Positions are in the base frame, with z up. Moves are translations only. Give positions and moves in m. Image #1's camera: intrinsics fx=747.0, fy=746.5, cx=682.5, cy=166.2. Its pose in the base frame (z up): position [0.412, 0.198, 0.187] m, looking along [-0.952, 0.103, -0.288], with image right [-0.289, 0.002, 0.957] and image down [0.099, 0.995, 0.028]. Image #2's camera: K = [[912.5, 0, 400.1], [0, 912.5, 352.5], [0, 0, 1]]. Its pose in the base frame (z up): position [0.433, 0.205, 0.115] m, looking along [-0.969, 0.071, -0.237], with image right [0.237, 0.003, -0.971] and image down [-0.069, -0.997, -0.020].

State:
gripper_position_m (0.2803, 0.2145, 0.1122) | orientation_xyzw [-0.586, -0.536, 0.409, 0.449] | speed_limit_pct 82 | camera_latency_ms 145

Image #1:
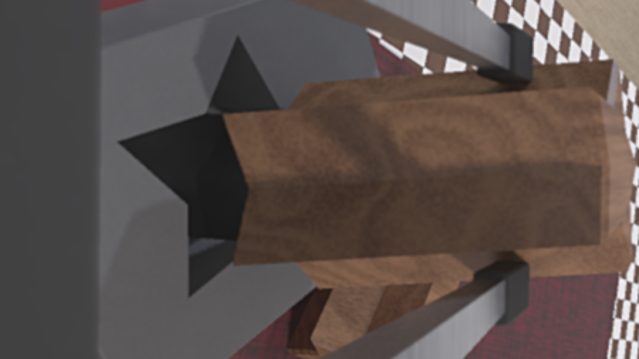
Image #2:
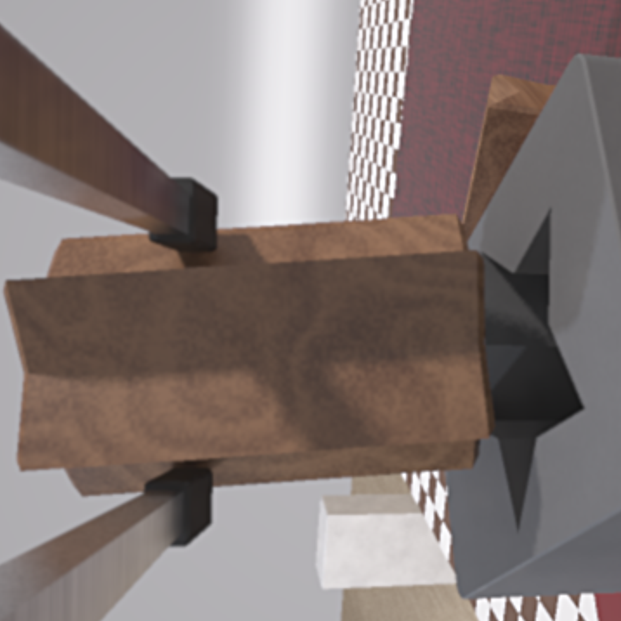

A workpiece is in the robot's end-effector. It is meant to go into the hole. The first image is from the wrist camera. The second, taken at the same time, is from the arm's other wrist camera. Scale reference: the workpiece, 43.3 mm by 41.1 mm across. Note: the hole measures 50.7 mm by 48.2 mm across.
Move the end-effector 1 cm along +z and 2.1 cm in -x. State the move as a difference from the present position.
(-0.0210, 0.0000, 0.0100)
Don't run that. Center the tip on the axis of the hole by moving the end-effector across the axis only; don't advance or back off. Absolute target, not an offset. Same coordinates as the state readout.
(0.2836, 0.2109, 0.1122)
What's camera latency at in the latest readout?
145 ms
